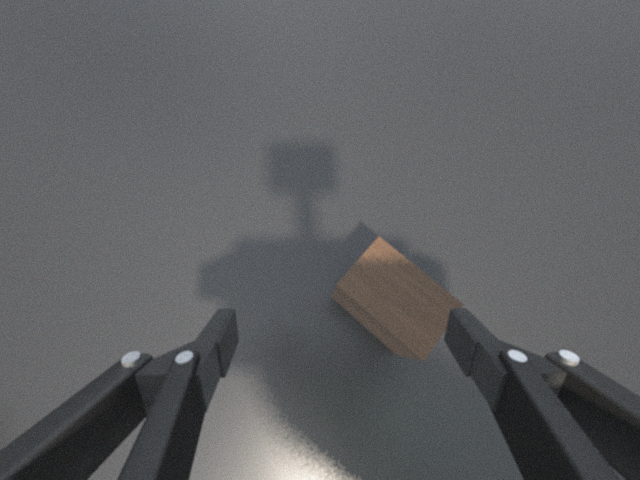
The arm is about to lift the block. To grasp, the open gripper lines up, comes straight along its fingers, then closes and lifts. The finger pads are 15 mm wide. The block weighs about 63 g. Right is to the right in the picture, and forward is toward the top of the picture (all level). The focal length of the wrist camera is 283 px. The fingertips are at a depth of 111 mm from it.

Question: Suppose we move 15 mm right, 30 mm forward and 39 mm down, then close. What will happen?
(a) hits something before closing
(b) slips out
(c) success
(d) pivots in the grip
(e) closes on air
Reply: a

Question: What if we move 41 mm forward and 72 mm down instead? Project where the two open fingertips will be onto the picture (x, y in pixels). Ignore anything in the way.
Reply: (271, 266) and (392, 266)

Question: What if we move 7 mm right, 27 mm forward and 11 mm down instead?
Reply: (265, 264) and (444, 264)

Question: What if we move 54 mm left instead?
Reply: (96, 324) and (308, 324)

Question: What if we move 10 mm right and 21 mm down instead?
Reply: (270, 326) and (448, 326)

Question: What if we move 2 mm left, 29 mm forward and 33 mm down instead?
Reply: (255, 270) and (408, 270)

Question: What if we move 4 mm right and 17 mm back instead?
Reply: (244, 373) and (464, 372)
